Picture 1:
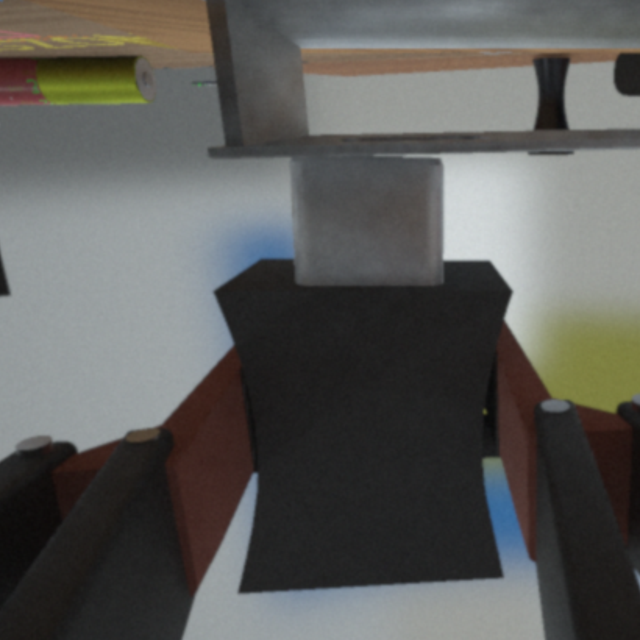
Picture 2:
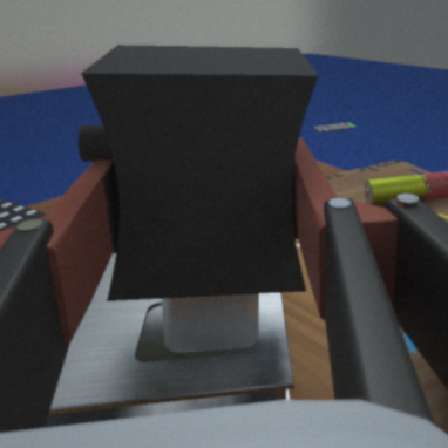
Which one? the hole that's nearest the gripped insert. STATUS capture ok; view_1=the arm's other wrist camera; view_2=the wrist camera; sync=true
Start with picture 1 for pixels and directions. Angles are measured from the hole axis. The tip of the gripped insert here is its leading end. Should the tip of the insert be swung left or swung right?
It should be swung left.
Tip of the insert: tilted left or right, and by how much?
Right by 3°
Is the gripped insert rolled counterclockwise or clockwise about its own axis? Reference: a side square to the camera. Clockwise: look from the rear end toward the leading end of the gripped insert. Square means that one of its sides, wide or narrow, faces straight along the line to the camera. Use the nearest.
Counterclockwise
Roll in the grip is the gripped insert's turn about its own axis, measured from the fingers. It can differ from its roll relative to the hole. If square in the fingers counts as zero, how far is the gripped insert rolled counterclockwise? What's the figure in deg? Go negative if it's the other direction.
0
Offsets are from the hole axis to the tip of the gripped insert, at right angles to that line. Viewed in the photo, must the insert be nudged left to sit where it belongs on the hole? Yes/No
No
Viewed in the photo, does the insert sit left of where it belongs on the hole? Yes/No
Yes
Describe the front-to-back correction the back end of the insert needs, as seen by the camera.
Leaning away from the camera
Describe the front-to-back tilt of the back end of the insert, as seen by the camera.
Leaning toward the camera
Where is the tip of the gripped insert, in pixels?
(371, 155)
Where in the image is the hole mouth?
(412, 147)
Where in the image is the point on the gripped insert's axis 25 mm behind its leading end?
(373, 269)
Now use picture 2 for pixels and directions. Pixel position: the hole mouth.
(187, 326)
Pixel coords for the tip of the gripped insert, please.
(213, 319)
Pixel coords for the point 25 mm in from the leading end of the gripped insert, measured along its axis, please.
(211, 258)
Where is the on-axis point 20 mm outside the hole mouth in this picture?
(182, 276)
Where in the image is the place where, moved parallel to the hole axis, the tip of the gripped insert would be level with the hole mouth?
(213, 323)
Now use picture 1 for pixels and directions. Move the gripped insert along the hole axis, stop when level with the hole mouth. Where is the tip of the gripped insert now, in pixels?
(370, 148)
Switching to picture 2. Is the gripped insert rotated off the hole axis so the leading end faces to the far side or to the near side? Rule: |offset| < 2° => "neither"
Far side
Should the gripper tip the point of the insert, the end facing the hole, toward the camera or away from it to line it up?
Toward the camera
